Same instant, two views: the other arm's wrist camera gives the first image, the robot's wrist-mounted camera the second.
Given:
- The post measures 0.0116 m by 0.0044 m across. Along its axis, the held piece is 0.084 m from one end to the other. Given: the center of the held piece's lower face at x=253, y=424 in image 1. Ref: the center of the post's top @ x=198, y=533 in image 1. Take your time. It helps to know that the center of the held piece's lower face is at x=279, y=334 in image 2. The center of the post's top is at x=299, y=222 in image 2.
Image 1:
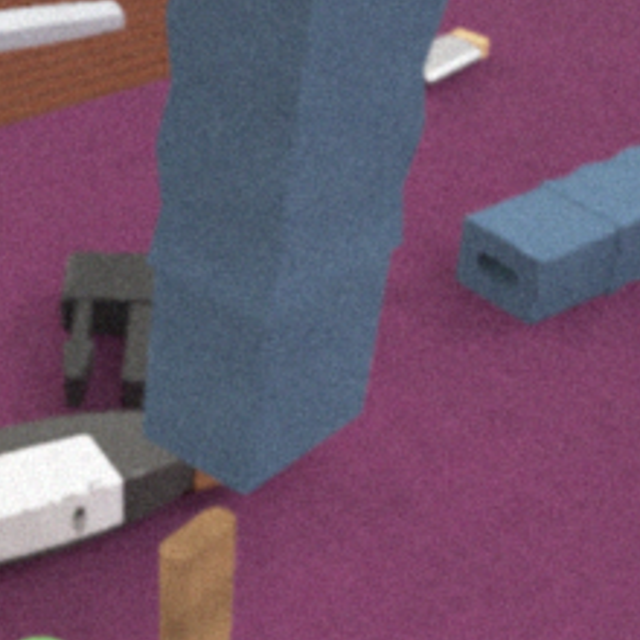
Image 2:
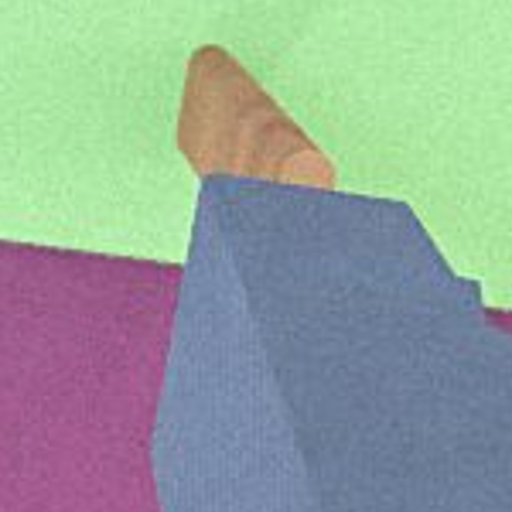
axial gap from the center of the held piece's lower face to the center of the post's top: 14.5 mm
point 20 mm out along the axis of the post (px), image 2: x=349, y=284
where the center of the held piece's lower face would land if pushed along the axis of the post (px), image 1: x=248, y=521
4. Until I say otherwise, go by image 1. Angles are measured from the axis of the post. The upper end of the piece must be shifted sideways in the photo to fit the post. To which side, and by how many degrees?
Left, 4°
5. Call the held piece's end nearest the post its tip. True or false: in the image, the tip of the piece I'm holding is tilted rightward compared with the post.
False
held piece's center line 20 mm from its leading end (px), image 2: x=312, y=419
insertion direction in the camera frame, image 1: [-0.01, 0.76, 0.65]
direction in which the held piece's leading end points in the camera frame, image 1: [-0.07, 0.74, 0.67]
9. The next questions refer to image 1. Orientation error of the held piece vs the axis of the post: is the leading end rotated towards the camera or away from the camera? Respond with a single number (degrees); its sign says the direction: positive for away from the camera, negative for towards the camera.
1
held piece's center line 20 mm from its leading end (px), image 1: x=273, y=275
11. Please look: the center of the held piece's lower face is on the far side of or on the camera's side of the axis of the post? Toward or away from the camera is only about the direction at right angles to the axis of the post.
far side
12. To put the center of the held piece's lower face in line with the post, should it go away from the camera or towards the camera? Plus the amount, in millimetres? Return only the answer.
2.6 mm towards
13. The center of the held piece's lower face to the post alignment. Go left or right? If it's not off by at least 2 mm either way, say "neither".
left
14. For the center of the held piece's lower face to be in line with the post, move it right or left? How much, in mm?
5.9 mm left
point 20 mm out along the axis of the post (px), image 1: x=203, y=396
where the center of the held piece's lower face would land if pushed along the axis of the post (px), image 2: x=248, y=286
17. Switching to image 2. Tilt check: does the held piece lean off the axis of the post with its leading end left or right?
right
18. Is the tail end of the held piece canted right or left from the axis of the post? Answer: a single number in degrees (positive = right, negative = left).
-3
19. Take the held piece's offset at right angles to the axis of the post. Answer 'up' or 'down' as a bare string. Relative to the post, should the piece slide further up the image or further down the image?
up
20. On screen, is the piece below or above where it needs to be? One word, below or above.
below
